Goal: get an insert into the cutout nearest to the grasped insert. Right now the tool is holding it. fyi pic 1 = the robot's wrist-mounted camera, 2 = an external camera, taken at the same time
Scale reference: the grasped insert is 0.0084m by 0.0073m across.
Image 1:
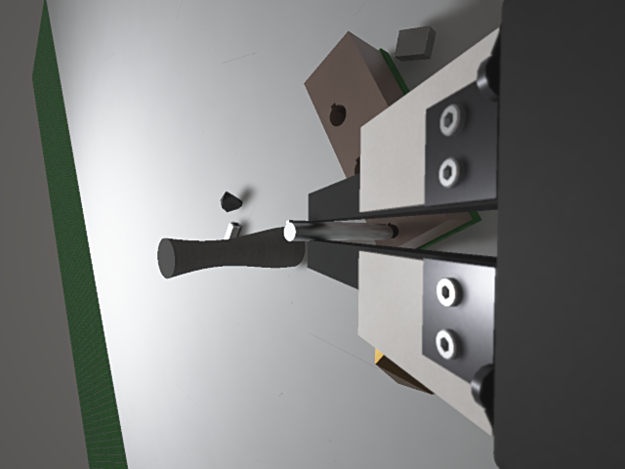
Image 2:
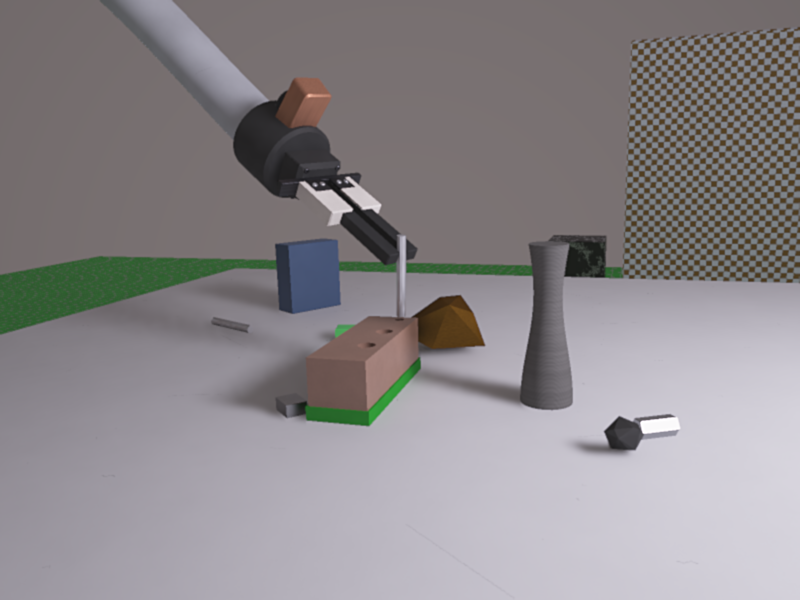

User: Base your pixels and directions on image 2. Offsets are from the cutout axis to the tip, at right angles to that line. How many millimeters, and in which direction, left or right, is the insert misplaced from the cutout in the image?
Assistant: 1.3 mm, right
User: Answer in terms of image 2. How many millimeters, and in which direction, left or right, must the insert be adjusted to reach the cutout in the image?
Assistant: 1.3 mm, left
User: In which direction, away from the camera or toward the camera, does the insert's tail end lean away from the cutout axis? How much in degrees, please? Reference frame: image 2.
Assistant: toward, 5°
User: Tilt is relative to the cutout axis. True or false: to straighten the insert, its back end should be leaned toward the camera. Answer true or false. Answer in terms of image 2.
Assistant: false
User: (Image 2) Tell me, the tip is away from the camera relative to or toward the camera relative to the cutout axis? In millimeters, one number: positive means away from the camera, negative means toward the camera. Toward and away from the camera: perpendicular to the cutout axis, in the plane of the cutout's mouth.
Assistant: -0.4
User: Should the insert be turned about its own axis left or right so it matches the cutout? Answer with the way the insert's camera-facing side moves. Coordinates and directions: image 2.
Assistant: right
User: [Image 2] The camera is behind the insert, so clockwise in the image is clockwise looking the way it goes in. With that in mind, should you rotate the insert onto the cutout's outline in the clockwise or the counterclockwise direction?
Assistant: Rotate it in the counterclockwise direction.
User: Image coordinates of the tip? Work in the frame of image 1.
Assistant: [387, 232]
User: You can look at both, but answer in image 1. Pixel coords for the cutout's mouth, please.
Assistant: [392, 231]
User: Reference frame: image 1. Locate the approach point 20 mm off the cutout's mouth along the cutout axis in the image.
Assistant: [371, 232]
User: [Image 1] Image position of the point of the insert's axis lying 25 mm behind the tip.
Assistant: [356, 232]
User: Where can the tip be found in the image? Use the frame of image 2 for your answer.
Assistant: [401, 315]
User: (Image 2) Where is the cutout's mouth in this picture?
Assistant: [399, 319]
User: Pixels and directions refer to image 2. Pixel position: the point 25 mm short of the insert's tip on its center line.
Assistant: [401, 285]
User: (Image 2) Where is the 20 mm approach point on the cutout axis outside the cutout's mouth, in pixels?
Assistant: [398, 295]
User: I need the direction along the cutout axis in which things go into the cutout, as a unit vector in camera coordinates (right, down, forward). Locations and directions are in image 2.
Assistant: [0.03, 0.98, 0.20]
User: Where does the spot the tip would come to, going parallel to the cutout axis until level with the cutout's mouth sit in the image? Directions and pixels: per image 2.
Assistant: [401, 319]
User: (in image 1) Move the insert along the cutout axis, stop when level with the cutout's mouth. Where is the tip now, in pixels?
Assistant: [390, 232]
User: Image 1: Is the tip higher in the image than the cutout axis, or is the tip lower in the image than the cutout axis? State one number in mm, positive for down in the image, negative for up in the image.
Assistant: 0.6
